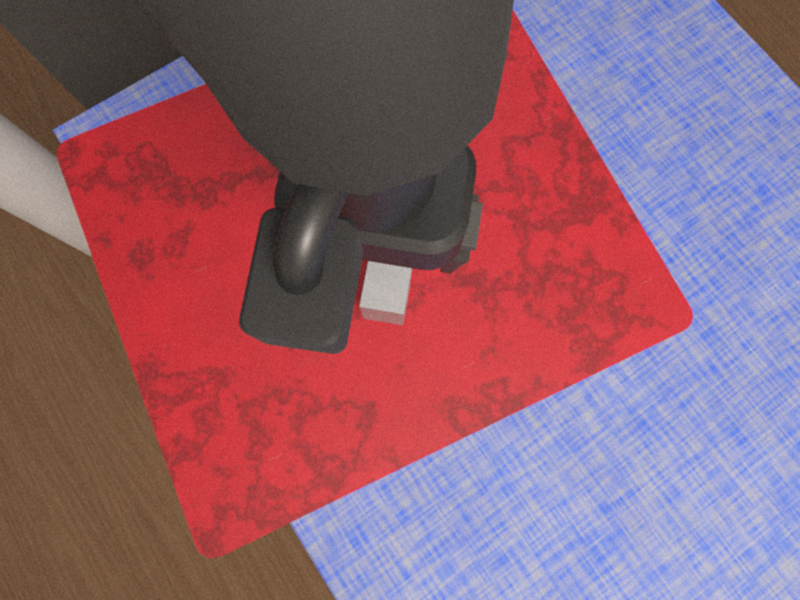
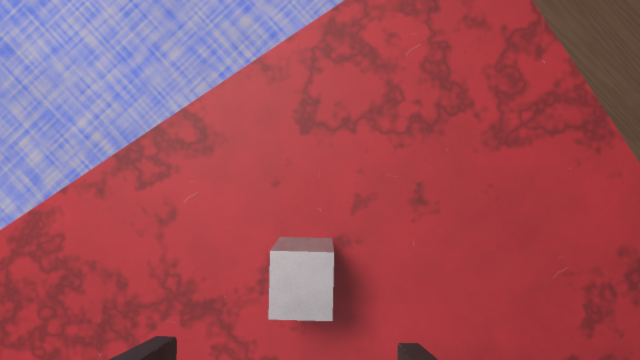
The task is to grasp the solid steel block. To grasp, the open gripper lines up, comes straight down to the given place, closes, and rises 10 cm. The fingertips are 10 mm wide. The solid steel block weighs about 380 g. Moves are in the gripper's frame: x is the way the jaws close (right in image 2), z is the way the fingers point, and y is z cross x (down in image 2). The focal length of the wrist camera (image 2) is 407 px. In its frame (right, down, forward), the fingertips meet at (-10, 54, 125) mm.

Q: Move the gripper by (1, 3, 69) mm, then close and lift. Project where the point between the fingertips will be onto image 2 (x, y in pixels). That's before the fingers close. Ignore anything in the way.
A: (302, 297)

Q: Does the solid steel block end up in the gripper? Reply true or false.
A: false

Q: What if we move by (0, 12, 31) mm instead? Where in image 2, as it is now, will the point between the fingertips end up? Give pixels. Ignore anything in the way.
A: (293, 349)

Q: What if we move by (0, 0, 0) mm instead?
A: (286, 355)

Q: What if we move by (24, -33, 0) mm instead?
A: (366, 249)
